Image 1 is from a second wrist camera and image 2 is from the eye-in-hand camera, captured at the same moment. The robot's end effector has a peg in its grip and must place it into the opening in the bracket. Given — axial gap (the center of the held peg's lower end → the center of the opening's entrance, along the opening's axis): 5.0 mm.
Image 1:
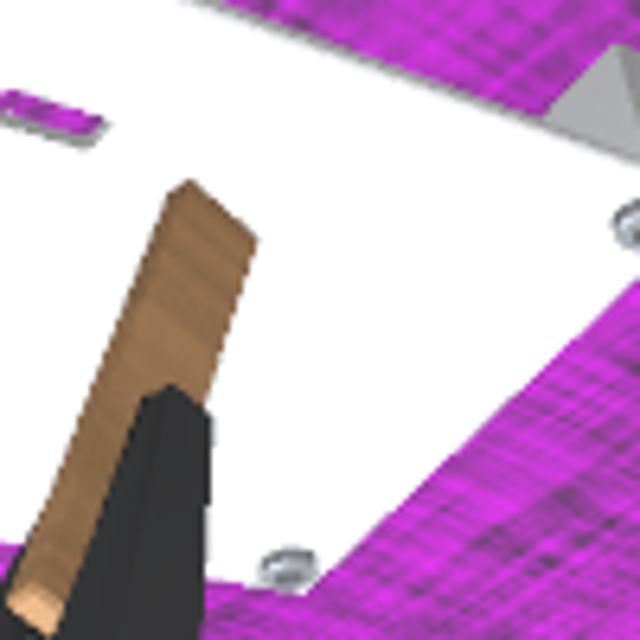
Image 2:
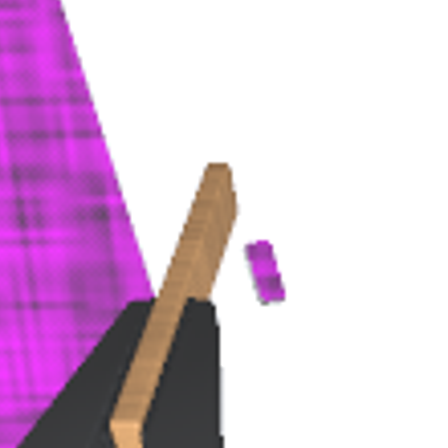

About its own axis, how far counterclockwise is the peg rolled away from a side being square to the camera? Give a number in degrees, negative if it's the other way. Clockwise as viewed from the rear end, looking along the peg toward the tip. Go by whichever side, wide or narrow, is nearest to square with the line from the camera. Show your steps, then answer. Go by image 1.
Across its tip, its midline runs from (181, 186) to (246, 241)
Square to the camera, that would run from (171, 200) to (256, 228)
So it's rolled about 28° clockwise
=> -28
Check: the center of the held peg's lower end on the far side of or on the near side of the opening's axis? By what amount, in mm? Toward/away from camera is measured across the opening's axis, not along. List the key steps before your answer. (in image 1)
Image 1: tip at (214, 214), opening at (49, 120)
Image 2: tip at (223, 186), opening at (264, 272)
Let g be the gap along the axis, d the offset away from image 1's camera, and s the offset to the right in image 1
s ≈ 12.1 mm
In image 1 it looks 8.3 mm out along the axis: 0.73 g + 0.68 d - 0.03 s = 8.3
In image 2 it looks -5.8 mm out along the axis: 0.43 g - 0.89 d - 0.13 s = -5.8
Solving: g = 5.1 mm, d = 7.2 mm
=> far side, 7.2 mm
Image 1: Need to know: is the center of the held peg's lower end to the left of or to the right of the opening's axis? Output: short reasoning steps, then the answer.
Tip at (214, 214), opening at (49, 120)
Gap along the axis ≈ 5.0 mm
Pushed straight in, it lands at (208, 168)
Its miss has a component of 155.0 px right
Scale that way ≈ 12.78 px/mm
Offset = 155.0 / 12.78 = 12.1 mm
=> right
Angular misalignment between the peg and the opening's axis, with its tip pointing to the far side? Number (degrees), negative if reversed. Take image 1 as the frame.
13
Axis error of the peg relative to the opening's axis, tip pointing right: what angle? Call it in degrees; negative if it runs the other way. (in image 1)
16
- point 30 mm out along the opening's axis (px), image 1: (66, 429)
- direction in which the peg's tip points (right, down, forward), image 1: [0.00, -0.60, 0.80]
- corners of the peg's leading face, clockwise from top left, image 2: (210, 163), (227, 163), (236, 207), (219, 207)
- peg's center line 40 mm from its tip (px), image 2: (143, 413)
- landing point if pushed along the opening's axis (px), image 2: (234, 175)
